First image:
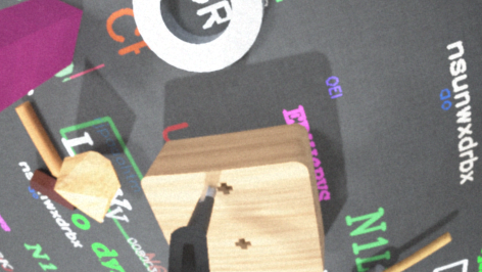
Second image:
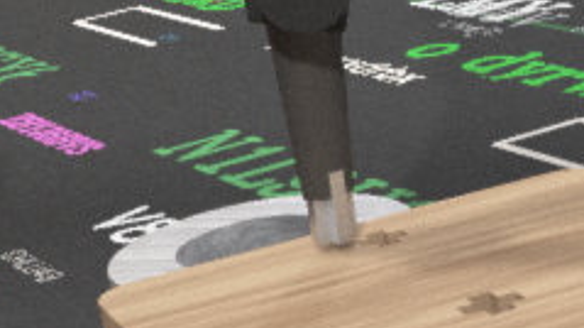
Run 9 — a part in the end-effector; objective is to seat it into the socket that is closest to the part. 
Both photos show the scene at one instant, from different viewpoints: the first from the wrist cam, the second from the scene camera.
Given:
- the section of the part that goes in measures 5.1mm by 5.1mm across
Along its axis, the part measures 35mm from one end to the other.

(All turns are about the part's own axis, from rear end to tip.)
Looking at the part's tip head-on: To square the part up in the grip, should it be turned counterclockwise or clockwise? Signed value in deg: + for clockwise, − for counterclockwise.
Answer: -24.6
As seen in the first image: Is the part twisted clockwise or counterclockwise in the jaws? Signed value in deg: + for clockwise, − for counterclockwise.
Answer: -24.6
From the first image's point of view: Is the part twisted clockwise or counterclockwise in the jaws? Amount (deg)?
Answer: 24.6 degrees counterclockwise
